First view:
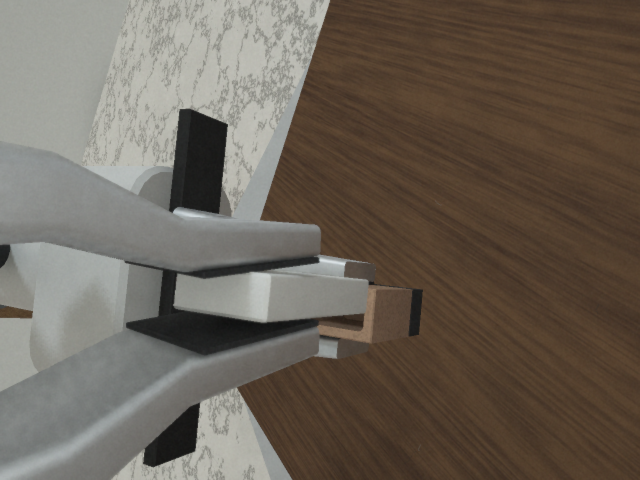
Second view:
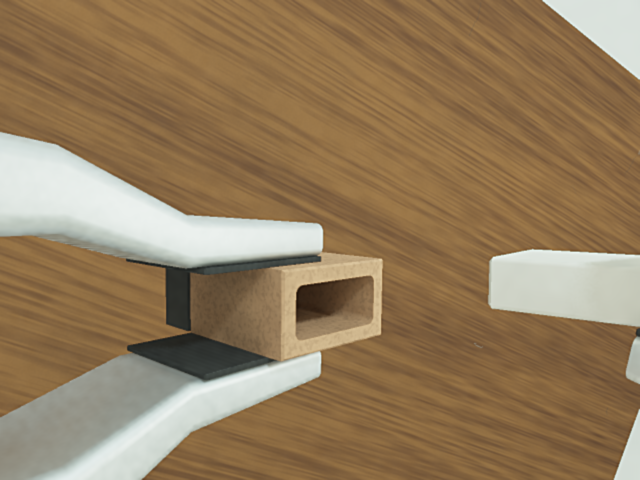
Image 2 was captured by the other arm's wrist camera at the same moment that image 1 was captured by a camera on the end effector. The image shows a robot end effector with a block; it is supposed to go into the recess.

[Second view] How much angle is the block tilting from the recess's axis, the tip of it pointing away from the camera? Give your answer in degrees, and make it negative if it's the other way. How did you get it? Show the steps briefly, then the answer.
If it were straight, the block would be seen about 65° from end-on
It's seen about 70° from end-on
Its rear end leans 70 - 65 = 5° away from the camera, so its tip points toward the camera
Answer: -5

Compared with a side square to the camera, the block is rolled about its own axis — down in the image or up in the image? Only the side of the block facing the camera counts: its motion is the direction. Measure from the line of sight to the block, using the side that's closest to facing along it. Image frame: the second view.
Down

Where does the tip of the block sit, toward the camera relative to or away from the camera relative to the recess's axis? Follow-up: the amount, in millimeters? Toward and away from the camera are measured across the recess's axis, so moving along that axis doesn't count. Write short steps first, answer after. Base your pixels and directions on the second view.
The second view: tip at (510, 276), recess at (337, 306)
The first view: tip at (331, 292), recess at (332, 310)
Let g be the gap along the axis, d the offset away from the second view's camera, and s the offset downward in the second view
s ≈ -9.6 mm
In the second view it looks 27.3 mm out along the axis: 0.75 g + 0.66 d + 0.04 s = 27.3
In the first view it looks 0.1 mm out along the axis: 0.5 g - 0.81 d + 0.32 s = 0.1
Solving: g = 26.2 mm, d = 12.2 mm
Answer: 12.2 mm away

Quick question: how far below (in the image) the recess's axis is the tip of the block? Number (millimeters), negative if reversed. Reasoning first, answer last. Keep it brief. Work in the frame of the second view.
Tip at (510, 276), recess at (337, 306)
Gap along the axis ≈ 26.2 mm
Pushed straight in, it lands at (385, 262)
Its miss has a component of 50.5 px up in the image
Scale that way ≈ 5.24 px/mm
Offset = 50.5 / 5.24 = 9.6 mm
Answer: -9.6

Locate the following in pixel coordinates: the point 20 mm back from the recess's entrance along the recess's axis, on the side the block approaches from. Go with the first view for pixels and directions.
(294, 312)

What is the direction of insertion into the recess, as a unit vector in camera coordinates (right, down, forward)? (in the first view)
[0.52, 0.08, 0.85]

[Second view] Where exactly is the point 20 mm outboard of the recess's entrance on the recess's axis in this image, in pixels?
(430, 324)

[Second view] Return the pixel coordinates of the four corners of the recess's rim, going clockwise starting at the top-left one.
(295, 285), (374, 274), (373, 323), (295, 342)

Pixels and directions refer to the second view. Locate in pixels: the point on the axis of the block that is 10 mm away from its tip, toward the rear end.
(574, 282)

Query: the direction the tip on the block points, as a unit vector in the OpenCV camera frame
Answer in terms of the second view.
[-0.78, -0.04, 0.63]

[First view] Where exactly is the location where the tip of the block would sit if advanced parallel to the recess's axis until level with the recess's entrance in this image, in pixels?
(377, 292)
